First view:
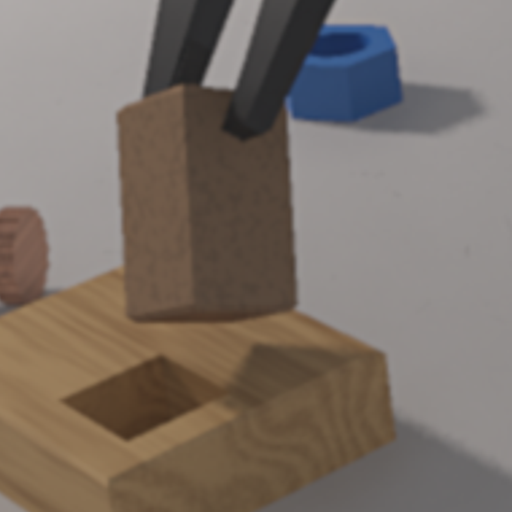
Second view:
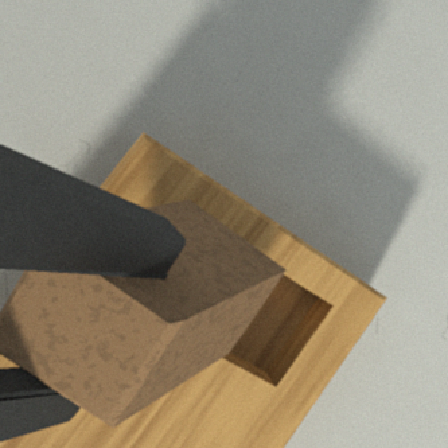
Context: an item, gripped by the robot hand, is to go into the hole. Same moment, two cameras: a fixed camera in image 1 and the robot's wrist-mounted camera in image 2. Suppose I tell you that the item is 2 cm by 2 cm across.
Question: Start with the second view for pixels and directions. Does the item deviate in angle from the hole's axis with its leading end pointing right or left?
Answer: right

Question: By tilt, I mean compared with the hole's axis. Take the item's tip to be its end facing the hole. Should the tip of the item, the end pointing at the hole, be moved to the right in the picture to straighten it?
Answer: No

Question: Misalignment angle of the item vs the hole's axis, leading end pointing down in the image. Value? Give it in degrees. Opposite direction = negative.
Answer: -5

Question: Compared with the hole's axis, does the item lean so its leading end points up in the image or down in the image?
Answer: up

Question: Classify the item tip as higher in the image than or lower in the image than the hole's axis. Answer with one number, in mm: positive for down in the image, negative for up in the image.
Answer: -10.3

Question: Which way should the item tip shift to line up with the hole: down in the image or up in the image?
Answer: down
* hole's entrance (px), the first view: (144, 396)
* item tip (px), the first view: (212, 317)
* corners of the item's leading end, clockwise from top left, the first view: (135, 323), (195, 310), (289, 312), (227, 323)
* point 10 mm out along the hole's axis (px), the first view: (134, 341)
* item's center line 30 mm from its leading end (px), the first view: (202, 133)
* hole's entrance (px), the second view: (261, 320)
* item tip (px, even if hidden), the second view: (213, 277)
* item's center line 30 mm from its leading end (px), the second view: (105, 322)
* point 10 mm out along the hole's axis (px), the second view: (269, 328)
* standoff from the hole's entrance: 9.8 mm
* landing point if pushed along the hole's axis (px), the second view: (208, 271)
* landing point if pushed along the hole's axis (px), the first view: (220, 371)
